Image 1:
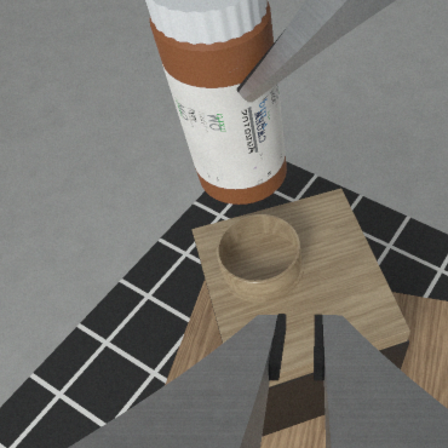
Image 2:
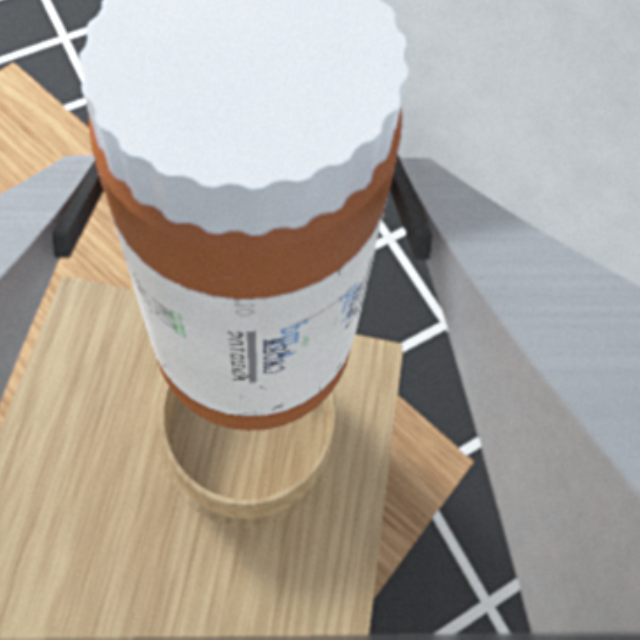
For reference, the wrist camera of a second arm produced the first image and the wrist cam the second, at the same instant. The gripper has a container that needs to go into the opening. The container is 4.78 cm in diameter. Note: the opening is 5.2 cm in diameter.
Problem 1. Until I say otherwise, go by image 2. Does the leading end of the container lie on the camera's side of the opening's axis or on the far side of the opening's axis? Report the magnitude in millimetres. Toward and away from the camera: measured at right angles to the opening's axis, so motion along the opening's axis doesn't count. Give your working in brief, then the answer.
Image 2: bottom at (253, 331), opening at (247, 409)
Image 1: bottom at (243, 172), opening at (258, 246)
Let g be the gap along the axis, d the offset away from image 2's camera, and s the offset to the right in image 2
s ≈ 2.5 mm
In image 2 it looks 17.6 mm out along the axis: 0.28 g + 0.96 d - 0.02 s = 17.6
In image 1 it looks 41.2 mm out along the axis: 0.59 g - 0.3 d + 0.75 s = 41.2
Solving: g = 66.2 mm, d = -0.9 mm
Final answer: Camera's side, 0.9 mm

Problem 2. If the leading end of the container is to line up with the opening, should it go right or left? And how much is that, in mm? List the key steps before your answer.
Bottom at (253, 331), opening at (247, 409)
Gap along the axis ≈ 66.1 mm
Pushed straight in, it lands at (256, 412)
Its miss has a component of 8.2 px right
Scale that way ≈ 3.23 px/mm
Offset = 8.2 / 3.23 = 2.5 mm
Final answer: Left, 2.5 mm
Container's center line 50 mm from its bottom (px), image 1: (227, 96)
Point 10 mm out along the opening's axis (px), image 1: (256, 237)
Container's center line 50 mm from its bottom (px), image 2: (250, 233)
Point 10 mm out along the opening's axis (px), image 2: (247, 399)
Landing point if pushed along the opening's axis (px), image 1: (257, 243)
